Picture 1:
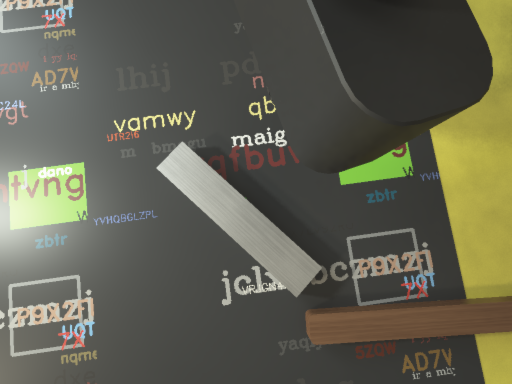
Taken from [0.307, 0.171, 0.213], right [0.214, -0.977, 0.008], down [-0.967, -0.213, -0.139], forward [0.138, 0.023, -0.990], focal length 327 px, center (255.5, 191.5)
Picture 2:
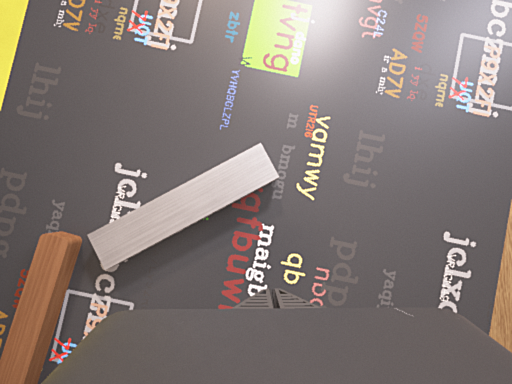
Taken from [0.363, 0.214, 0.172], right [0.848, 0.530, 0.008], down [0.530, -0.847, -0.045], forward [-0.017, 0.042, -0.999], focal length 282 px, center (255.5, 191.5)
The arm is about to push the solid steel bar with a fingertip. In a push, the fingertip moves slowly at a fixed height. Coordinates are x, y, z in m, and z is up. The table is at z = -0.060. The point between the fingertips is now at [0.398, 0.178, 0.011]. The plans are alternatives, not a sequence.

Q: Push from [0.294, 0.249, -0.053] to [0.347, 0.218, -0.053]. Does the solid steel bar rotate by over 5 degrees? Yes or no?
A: Yes

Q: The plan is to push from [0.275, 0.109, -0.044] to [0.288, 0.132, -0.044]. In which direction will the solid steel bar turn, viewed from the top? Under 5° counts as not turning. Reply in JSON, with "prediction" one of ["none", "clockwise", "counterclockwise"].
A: {"prediction": "none"}

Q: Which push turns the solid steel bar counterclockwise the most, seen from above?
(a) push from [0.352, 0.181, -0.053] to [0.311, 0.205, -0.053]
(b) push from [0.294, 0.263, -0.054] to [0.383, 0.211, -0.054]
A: (a)
